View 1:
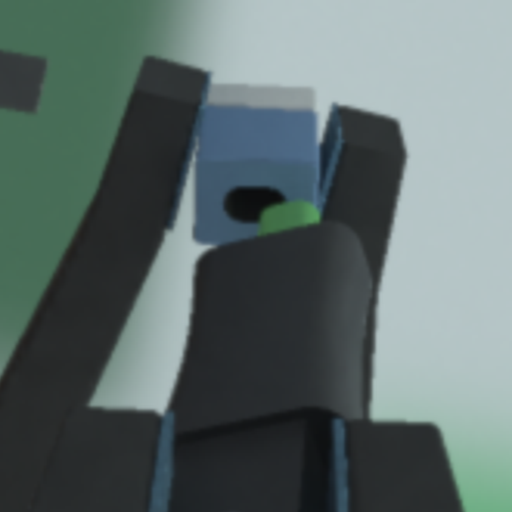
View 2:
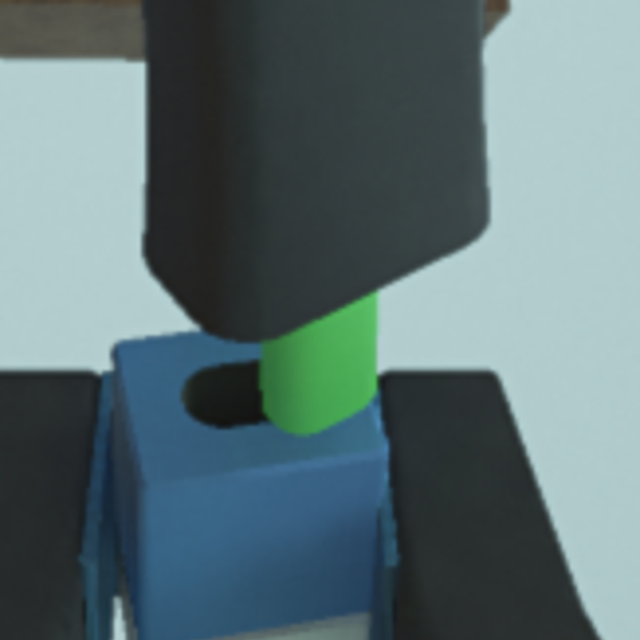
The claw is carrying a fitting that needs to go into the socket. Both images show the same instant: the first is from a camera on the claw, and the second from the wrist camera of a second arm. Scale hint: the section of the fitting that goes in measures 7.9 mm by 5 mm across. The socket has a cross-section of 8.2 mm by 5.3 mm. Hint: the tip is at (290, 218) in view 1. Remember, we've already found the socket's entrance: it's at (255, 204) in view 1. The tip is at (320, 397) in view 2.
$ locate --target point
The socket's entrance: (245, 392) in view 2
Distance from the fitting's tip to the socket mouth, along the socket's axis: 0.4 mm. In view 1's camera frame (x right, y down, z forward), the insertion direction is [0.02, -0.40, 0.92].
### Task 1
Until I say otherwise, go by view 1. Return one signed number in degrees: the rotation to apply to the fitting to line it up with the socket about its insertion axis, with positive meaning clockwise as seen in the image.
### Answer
20.0
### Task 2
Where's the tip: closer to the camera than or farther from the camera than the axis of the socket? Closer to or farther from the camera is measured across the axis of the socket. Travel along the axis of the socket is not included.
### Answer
farther
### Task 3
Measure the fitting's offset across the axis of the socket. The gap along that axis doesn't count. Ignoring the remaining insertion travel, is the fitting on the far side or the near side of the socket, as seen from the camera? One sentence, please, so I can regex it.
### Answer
It is on the far side.
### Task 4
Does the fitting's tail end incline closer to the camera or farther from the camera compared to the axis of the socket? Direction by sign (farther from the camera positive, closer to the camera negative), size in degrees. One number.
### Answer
-0.6
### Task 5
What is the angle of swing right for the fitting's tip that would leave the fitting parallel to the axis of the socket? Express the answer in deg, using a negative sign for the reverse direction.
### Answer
-3.4
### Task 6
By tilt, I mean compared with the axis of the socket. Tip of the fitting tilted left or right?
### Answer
Right
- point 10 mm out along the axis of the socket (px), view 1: (253, 245)
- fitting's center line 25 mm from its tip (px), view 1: (276, 329)
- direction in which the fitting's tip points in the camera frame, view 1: [0.08, -0.38, 0.92]
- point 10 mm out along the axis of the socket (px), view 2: (250, 277)
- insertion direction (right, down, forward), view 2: [-0.03, 0.87, 0.49]
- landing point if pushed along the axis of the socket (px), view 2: (319, 401)
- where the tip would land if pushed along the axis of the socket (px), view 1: (290, 217)
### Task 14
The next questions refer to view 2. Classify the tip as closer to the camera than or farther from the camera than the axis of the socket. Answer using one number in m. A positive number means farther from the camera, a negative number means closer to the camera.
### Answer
-0.0003
